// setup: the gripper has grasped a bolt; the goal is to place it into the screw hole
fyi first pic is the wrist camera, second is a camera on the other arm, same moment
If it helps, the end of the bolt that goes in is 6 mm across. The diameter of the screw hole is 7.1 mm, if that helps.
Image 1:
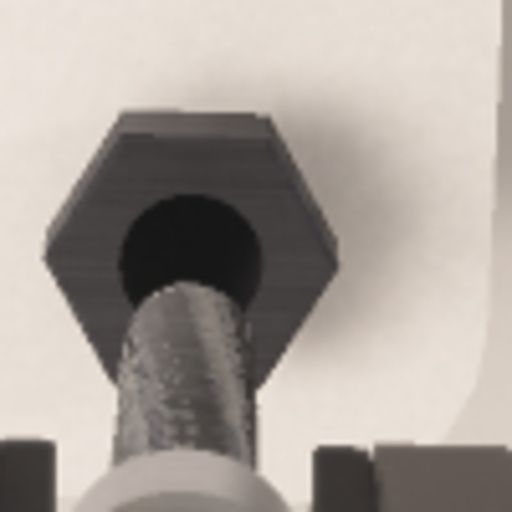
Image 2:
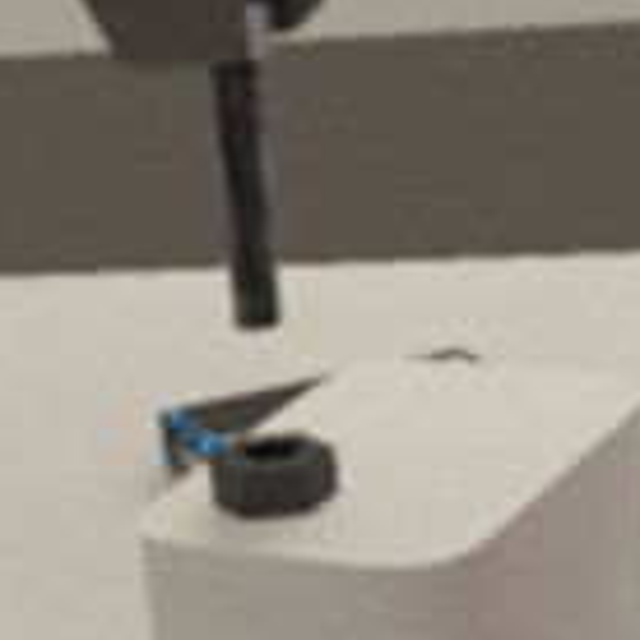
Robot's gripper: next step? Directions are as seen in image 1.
It's lined up and straight, so push it straight in.
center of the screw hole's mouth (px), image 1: x=190, y=264
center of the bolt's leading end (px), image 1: x=188, y=345
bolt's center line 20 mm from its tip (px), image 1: x=184, y=479
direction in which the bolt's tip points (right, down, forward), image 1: [-0.01, -0.13, 0.99]
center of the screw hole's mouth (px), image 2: x=271, y=450
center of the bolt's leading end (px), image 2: x=258, y=325
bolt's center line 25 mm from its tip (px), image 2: x=236, y=108
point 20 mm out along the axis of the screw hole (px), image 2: x=254, y=283
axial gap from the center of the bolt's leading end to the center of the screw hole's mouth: 15.0 mm
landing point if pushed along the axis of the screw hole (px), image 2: x=271, y=450
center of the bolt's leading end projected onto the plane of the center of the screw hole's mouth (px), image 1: x=190, y=263
